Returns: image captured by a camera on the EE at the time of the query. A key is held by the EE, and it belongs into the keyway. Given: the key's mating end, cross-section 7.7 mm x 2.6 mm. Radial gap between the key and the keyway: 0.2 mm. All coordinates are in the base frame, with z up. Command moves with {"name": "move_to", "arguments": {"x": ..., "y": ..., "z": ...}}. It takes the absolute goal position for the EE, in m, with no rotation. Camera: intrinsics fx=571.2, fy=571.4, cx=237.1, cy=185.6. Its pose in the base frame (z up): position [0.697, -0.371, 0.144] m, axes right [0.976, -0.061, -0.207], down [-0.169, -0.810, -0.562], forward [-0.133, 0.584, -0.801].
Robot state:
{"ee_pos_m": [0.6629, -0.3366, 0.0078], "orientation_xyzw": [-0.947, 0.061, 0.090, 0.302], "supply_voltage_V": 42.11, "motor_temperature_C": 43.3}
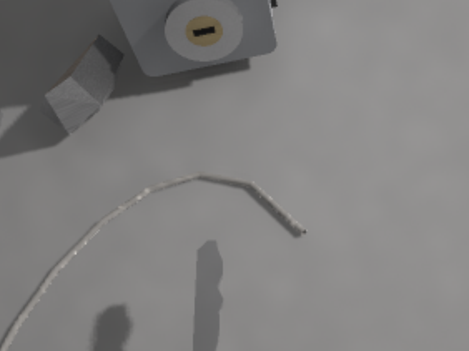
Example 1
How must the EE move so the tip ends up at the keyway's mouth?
{"name": "move_to", "arguments": {"x": 0.6629, "y": -0.2480, "z": 0.0070}}
